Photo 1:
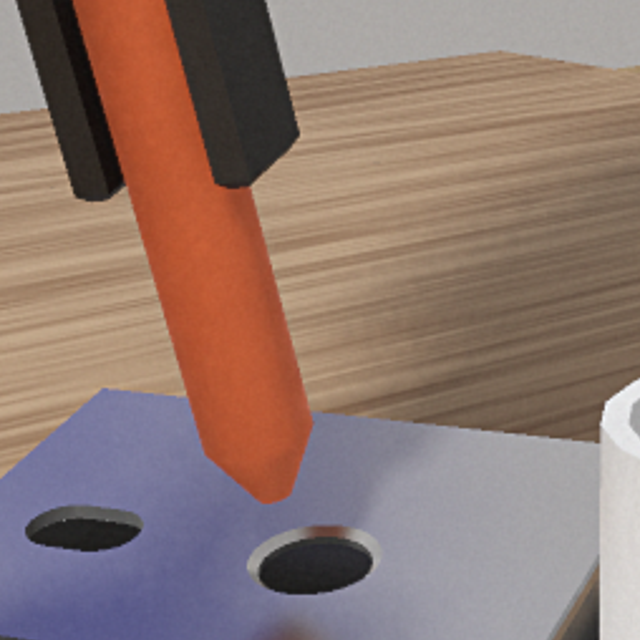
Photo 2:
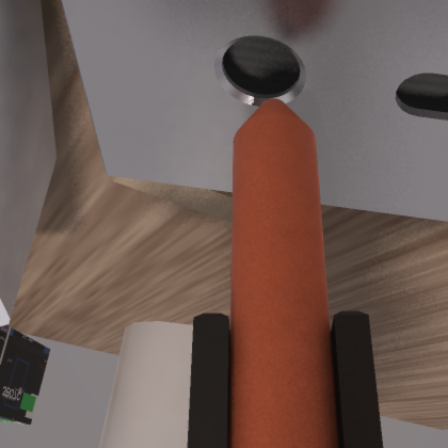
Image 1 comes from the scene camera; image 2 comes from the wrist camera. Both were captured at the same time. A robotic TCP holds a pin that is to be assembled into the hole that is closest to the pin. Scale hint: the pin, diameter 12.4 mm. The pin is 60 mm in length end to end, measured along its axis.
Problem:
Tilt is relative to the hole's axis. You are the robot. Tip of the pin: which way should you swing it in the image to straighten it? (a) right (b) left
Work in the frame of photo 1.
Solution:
b
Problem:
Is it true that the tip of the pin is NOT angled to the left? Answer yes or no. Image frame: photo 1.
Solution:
yes
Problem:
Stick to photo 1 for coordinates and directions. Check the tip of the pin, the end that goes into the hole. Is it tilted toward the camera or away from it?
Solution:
Toward the camera
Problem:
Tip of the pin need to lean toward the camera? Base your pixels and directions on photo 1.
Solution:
No
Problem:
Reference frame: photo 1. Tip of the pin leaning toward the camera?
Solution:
Yes
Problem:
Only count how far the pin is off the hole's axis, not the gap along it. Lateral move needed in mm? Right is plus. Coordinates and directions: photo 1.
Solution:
4 mm
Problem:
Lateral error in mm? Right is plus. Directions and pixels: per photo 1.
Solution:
-4 mm
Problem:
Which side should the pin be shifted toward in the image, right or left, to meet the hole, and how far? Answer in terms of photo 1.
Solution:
Right, 4 mm
